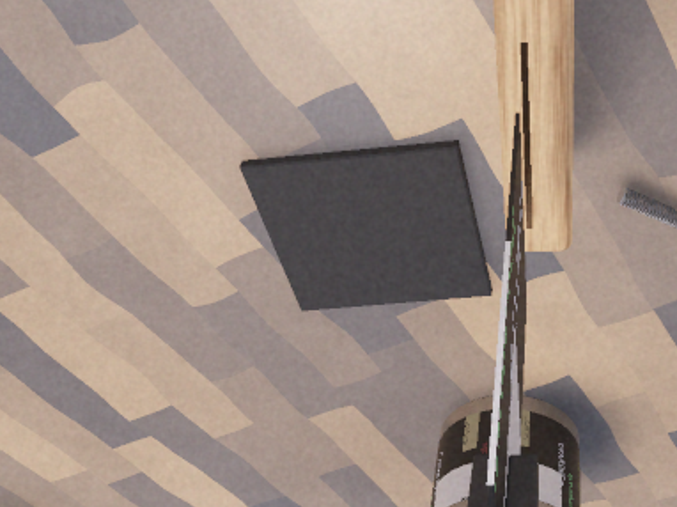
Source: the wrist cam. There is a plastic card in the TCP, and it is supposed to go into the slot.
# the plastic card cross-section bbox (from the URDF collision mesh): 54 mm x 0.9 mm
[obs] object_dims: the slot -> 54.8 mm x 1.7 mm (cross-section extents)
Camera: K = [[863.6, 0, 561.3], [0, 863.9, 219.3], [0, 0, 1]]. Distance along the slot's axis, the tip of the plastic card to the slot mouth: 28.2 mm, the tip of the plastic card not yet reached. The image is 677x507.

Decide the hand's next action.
It's lined up and straight, so slide it straight in.
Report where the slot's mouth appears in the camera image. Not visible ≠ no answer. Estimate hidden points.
[527, 143]
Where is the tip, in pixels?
[521, 216]
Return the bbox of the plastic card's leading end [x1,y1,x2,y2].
[515, 117, 526, 299]
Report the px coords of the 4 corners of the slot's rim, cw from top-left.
[520, 44], [527, 44], [532, 226], [526, 226]
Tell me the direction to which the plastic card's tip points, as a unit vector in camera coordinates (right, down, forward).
[0.00, -0.63, 0.77]
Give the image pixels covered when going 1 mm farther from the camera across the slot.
3.4
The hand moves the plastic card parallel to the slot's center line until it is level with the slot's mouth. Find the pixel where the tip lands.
[525, 143]
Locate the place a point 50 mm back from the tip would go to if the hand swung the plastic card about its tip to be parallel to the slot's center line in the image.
[511, 395]
